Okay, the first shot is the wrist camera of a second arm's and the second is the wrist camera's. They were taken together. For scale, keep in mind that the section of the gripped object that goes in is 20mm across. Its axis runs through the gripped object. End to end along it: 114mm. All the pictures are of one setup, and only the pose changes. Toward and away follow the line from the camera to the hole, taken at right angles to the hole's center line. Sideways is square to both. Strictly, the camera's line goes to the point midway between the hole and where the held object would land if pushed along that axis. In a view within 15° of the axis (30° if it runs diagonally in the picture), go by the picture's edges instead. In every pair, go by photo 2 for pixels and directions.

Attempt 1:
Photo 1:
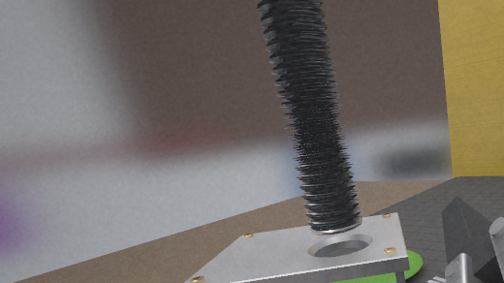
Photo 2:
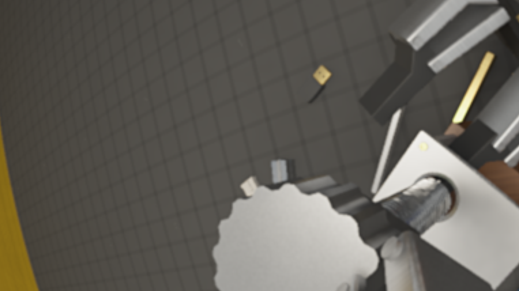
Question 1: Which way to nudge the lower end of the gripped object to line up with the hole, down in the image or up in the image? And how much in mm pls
0 mm
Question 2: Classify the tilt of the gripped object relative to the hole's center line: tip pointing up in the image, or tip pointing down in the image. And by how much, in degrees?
0°
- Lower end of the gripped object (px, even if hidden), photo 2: [430, 200]
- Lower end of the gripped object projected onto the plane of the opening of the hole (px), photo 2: [434, 197]

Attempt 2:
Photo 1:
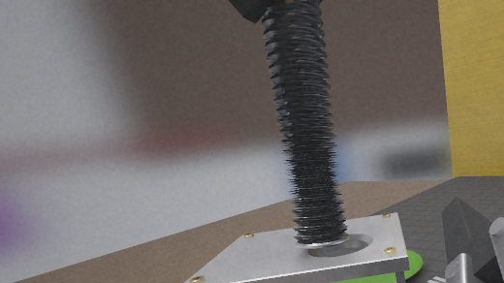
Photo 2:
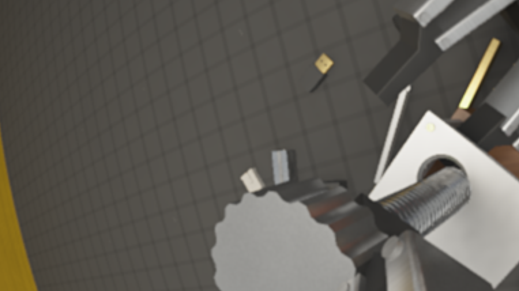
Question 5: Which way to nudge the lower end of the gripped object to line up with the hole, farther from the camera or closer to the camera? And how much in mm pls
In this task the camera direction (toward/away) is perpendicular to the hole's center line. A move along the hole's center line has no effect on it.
Farther, 3 mm
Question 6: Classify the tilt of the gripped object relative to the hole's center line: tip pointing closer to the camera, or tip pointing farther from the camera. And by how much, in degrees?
Closer, 8°
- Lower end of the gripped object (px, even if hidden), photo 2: [451, 189]
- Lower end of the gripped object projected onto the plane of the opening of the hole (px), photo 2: [452, 188]

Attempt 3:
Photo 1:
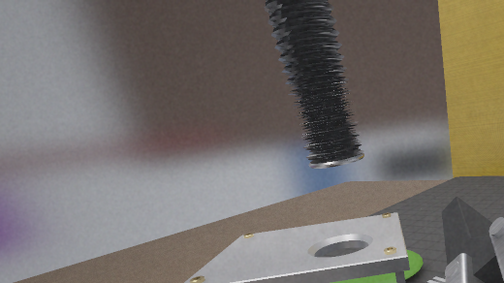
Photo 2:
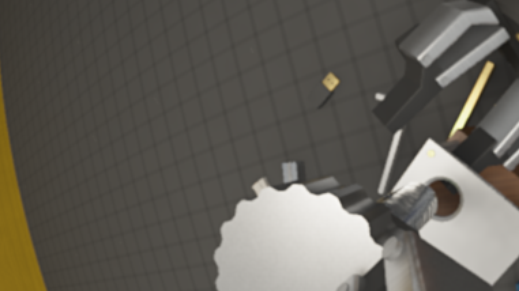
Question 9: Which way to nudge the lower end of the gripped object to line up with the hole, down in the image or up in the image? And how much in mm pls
Down, 3 mm
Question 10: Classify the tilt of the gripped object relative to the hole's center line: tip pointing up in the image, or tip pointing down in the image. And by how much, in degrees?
Down, 1°
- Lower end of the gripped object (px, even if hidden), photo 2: [417, 203]
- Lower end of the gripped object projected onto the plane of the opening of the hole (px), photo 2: [434, 192]

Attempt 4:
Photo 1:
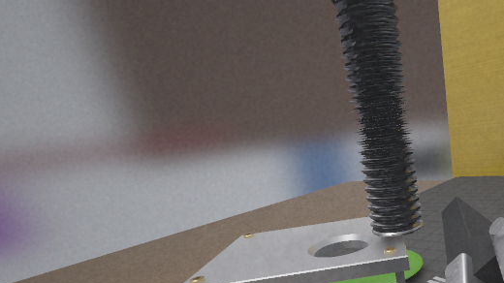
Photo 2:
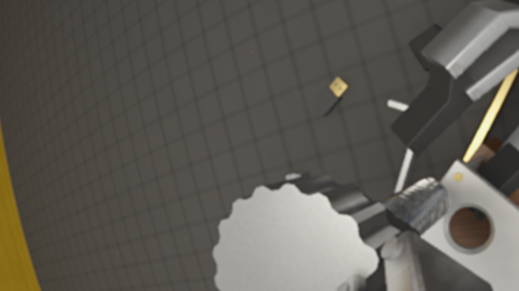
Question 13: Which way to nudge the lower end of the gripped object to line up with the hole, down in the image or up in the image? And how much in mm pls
Down, 12 mm
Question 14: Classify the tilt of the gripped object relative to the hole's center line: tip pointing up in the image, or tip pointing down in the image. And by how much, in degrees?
Down, 1°
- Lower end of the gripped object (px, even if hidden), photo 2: [430, 200]
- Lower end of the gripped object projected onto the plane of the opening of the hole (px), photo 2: [431, 199]

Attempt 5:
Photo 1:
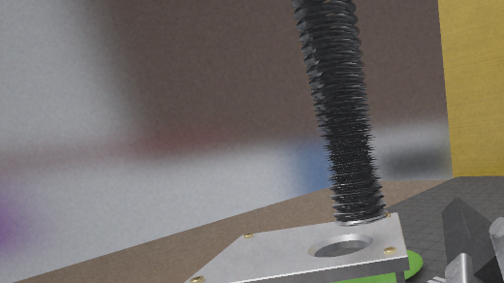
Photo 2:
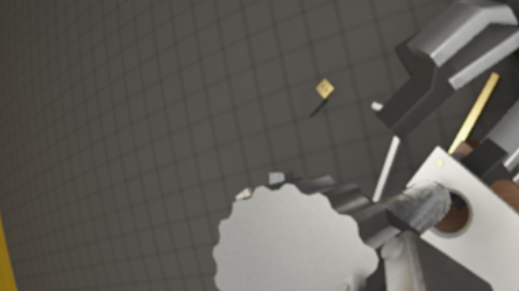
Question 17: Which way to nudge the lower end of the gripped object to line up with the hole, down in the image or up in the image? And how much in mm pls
Down, 7 mm
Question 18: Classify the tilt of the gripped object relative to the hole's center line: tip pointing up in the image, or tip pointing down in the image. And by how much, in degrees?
Up, 3°
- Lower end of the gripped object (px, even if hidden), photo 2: [430, 200]
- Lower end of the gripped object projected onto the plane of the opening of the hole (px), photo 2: [434, 197]

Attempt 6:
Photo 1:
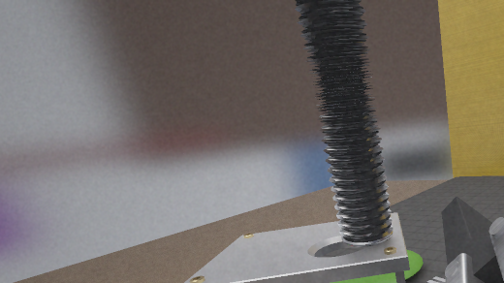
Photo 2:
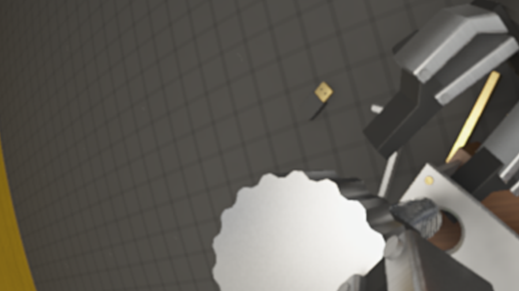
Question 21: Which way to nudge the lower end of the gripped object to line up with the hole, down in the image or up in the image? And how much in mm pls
Down, 6 mm
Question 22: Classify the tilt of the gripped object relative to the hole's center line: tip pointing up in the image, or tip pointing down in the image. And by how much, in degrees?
Down, 6°
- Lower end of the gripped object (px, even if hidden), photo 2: [421, 217]
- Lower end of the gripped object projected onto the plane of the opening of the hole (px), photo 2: [422, 216]
